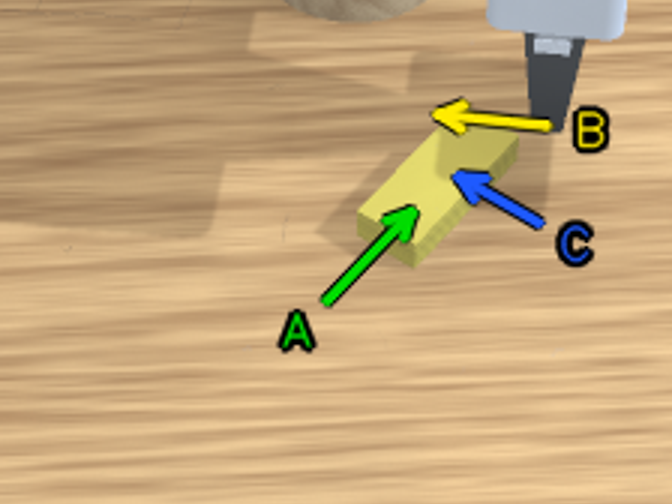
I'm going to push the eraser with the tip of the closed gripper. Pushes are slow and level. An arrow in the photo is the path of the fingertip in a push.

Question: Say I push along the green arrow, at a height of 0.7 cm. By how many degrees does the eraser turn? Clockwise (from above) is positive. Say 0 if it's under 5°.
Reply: 0
